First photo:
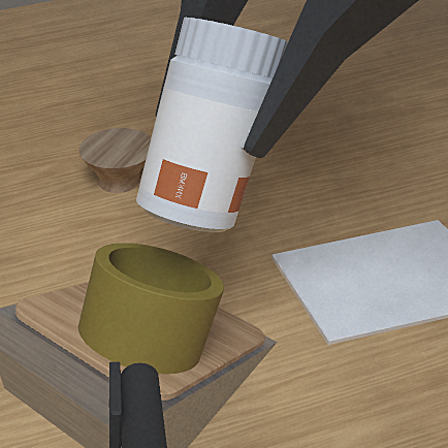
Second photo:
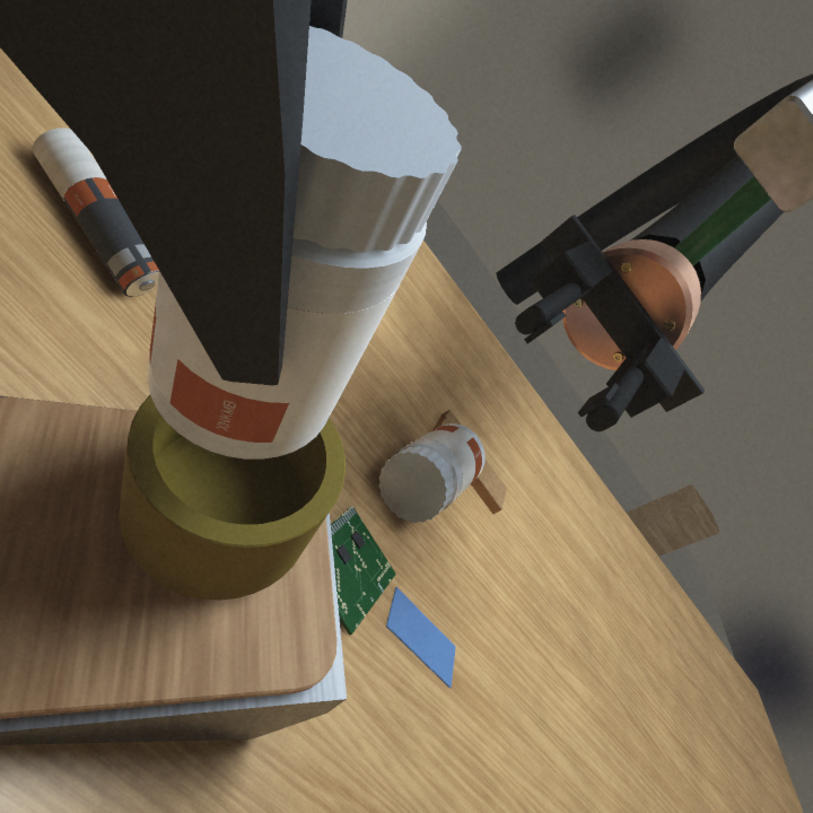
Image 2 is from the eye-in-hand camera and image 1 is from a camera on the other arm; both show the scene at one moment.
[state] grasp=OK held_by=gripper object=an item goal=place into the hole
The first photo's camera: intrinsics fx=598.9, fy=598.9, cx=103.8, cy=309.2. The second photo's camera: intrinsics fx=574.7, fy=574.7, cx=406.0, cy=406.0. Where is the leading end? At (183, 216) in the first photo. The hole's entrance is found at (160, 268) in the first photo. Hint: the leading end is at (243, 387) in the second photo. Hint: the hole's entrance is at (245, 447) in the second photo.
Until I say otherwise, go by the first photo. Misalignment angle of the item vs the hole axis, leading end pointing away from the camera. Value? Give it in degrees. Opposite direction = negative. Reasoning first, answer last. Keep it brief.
If it were straight, the item would be seen about 76° from end-on
It's seen about 77° from end-on
Its rear end leans 77 - 76 = 1° further from the camera, so its leading end points nearer to the camera
Answer: -1
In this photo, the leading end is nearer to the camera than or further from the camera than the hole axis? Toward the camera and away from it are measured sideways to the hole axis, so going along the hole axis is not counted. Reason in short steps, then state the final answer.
The first photo: leading end at (183, 216), hole at (160, 268)
The second photo: leading end at (243, 387), hole at (245, 447)
Let g be the gap along the axis, d the offset away from the first photo's camera, and s the offset to the right in the first photo
s ≈ 3.0 mm
In the first photo it looks 22.0 mm out along the axis: 0.94 g + 0.33 d = 22.0
In the second photo it looks 12.2 mm out along the axis: 0.58 g - 0.58 d + 0.58 s = 12.2
Solving: g = 22.0 mm, d = 4.0 mm
Answer: Further
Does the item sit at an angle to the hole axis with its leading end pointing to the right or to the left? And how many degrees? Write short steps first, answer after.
Leading end at (183, 216)
50 mm back along its center line: (221, 82)
If it were straight, that would be at (223, 83)
The difference has a component of 2.1 px to the left
At about 2.82 px/mm, that's 2.1 / 2.82 = 0.7 mm
Its rear end leans asin(0.7 / 50) = 1° that way, so its leading end points to the right
Answer: 1 degree right
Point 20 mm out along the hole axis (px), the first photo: (173, 221)
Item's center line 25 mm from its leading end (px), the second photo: (269, 307)
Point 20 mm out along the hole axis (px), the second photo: (263, 398)
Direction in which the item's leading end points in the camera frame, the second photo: [-0.40, 0.58, 0.71]
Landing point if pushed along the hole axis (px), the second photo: (225, 442)
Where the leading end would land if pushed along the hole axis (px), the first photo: (168, 267)
